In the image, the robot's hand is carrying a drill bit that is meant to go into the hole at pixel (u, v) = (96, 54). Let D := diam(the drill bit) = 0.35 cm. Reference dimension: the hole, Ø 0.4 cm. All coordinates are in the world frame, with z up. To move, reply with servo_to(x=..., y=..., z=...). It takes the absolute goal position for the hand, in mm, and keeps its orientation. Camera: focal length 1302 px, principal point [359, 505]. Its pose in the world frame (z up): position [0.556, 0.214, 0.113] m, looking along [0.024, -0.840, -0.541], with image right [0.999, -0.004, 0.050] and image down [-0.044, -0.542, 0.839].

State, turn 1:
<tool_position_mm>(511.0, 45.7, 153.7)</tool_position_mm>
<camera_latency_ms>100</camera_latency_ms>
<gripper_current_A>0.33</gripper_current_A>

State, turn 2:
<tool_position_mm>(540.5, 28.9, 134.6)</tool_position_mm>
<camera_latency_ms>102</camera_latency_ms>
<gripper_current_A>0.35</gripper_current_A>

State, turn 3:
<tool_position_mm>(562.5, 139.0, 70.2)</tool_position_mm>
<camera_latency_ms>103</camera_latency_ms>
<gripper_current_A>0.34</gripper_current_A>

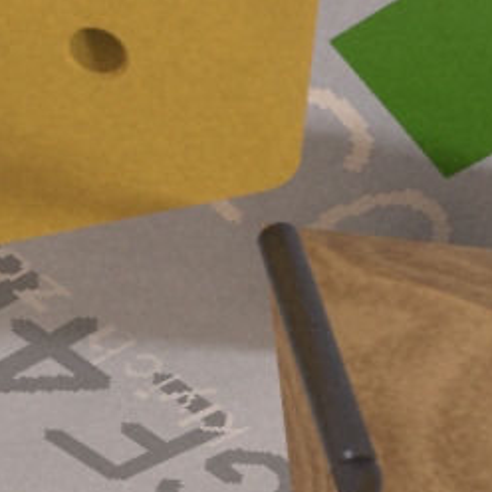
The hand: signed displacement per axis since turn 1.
(51.5, 93.3, -83.5)

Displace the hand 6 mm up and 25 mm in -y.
servo_to(x=562.5, y=114.0, z=76.2)

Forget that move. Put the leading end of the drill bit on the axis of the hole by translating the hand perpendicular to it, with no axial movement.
servo_to(x=550.6, y=156.3, z=69.5)
